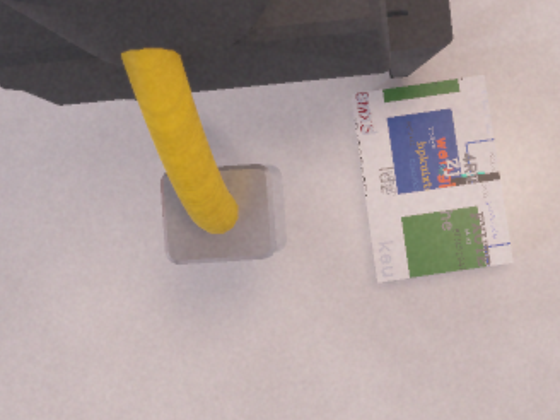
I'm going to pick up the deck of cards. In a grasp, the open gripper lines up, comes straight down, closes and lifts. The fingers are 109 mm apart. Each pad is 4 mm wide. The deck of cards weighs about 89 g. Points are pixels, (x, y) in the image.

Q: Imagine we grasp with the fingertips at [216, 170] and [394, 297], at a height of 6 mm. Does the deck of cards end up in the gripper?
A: No
